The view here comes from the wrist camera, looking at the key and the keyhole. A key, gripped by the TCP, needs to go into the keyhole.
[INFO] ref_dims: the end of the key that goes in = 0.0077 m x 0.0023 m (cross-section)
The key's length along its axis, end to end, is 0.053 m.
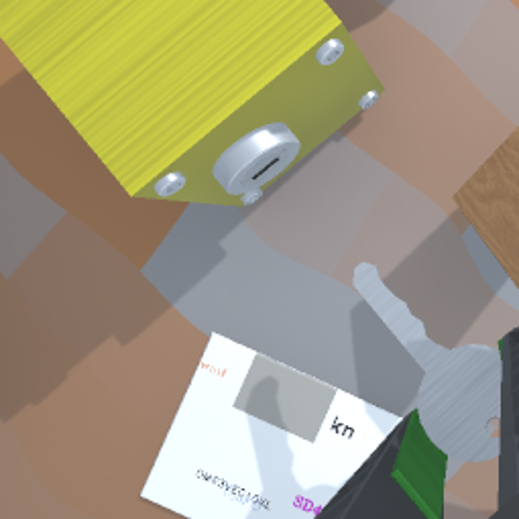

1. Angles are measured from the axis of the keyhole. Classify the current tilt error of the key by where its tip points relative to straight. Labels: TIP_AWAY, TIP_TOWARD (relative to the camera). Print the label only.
TIP_AWAY

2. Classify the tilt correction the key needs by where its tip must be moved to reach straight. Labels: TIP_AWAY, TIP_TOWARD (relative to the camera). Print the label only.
TIP_TOWARD

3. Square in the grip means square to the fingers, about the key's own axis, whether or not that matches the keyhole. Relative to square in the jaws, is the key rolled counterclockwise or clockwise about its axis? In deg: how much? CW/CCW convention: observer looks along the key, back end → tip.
Unclear from this view: probably between 21.0 deg clockwise and 8.0 deg counterclockwise. I'd look again from closer, or from another side.

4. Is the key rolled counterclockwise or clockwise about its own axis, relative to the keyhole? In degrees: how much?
Unclear from this view: probably between 19.0 deg clockwise and 10.0 deg counterclockwise. I'd look again from closer, or from another side.
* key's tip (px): (359, 266)
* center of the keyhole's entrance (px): (265, 168)
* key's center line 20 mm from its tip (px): (411, 328)
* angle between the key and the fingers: 68.5 deg
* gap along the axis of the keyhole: 32 mm
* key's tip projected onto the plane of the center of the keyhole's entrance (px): (273, 161)
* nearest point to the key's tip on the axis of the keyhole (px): (351, 273)
